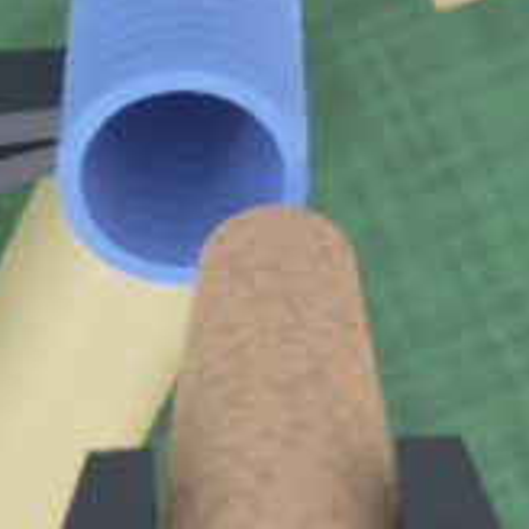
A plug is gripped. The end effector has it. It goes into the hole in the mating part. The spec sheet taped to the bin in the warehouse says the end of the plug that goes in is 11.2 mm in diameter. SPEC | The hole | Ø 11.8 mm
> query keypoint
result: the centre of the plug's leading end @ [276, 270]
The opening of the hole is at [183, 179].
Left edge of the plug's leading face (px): [197, 271]
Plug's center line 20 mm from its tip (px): [279, 520]
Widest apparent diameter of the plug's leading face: 158 px
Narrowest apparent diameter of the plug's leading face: 129 px
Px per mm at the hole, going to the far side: 15.0
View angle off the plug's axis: 36.8°
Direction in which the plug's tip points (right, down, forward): [-0.01, -0.41, 0.91]
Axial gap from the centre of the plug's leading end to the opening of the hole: 6.2 mm
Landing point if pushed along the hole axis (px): [274, 207]

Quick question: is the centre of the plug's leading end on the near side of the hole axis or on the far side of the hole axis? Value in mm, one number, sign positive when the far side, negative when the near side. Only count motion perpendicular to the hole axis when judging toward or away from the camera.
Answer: 1.9

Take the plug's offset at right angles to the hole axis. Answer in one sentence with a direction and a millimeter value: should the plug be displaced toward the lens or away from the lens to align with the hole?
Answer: It should be displaced 1.9 mm toward the lens.

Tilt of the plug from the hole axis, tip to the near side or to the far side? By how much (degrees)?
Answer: Near side, 2.1°

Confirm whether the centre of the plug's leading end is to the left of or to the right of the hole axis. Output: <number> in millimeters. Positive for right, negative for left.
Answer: 5.2

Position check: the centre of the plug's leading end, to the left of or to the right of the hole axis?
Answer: Right
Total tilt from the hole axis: 2.2°
